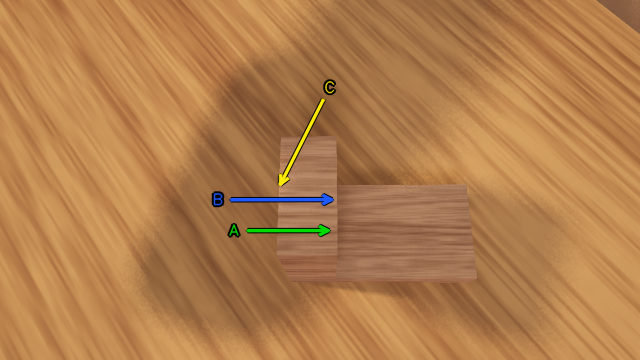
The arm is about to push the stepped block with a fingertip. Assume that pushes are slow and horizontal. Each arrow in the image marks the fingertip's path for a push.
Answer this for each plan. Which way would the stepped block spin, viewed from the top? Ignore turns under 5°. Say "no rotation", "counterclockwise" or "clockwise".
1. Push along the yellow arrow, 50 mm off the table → counterclockwise
